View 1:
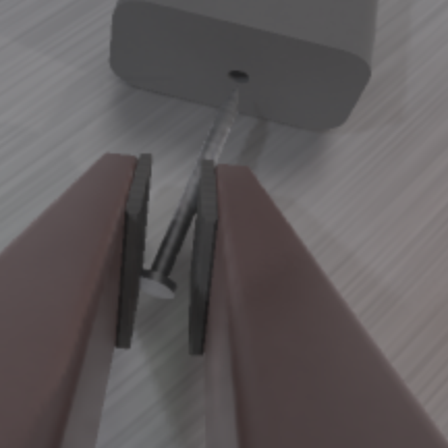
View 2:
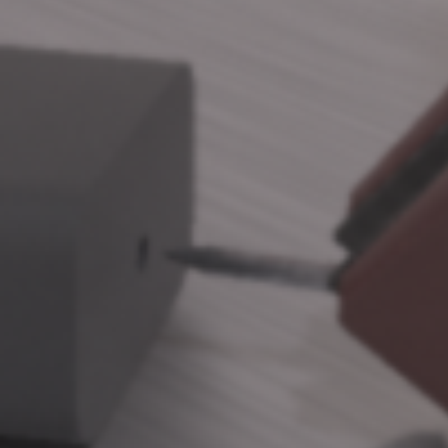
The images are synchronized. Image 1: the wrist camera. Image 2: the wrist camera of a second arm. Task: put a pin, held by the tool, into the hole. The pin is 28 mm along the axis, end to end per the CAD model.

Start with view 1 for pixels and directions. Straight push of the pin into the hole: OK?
No. Swing the pin's rear end 8.6° to the right, pivoting on its tip. Then guide it straight in.
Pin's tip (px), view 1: [237, 87]
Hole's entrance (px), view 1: [238, 77]
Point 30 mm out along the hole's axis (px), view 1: [186, 310]
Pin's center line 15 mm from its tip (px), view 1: [194, 190]
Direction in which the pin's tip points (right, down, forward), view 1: [0.34, -0.75, 0.57]
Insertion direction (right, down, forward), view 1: [0.20, -0.81, 0.55]
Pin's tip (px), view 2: [165, 253]
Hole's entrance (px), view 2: [142, 254]
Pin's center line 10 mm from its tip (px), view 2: [297, 272]
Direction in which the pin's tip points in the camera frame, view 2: [-0.97, -0.12, 0.21]
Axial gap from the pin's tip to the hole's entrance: 2 mm
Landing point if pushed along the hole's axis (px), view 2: [143, 251]
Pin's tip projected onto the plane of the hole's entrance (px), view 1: [240, 76]
